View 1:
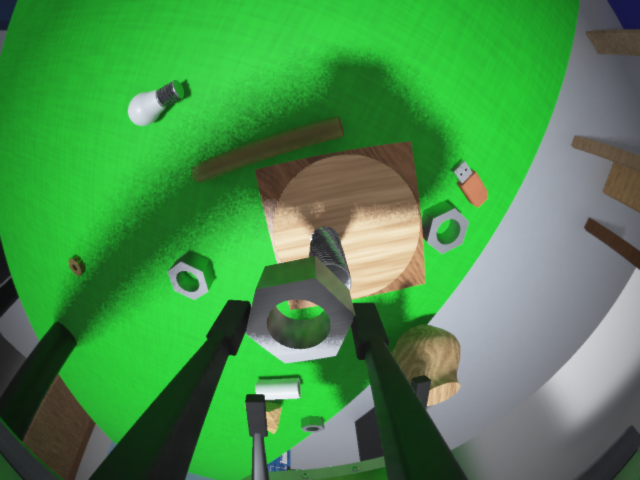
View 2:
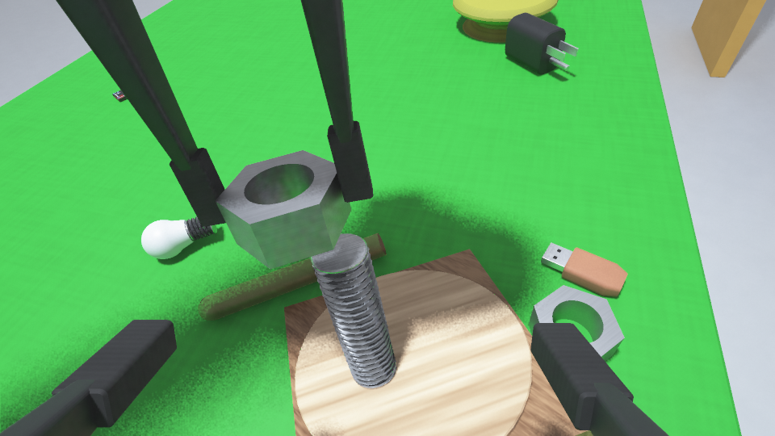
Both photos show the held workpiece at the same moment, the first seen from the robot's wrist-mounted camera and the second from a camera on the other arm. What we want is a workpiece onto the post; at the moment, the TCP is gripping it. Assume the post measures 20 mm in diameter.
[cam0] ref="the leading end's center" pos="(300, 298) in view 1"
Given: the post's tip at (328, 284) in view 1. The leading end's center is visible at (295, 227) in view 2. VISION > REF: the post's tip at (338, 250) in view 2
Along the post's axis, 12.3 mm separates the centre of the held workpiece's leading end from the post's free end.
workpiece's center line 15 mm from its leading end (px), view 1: (298, 322)
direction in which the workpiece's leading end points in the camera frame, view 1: [-0.02, -0.32, 0.95]
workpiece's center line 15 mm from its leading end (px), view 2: (281, 188)
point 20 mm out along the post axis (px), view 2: (323, 201)
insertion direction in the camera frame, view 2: [0.16, 0.80, 0.58]
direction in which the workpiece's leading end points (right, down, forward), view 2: [0.14, 0.77, 0.62]
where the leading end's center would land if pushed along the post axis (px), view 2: (306, 256)
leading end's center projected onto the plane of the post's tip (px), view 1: (302, 284)
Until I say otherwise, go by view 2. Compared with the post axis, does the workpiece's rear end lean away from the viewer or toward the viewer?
toward
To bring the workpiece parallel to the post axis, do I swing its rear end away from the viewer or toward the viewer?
away
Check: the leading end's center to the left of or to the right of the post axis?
left
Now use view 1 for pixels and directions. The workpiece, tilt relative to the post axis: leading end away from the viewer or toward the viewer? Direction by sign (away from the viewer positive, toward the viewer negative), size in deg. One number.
-3
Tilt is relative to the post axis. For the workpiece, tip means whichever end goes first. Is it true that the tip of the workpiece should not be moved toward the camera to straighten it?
Yes
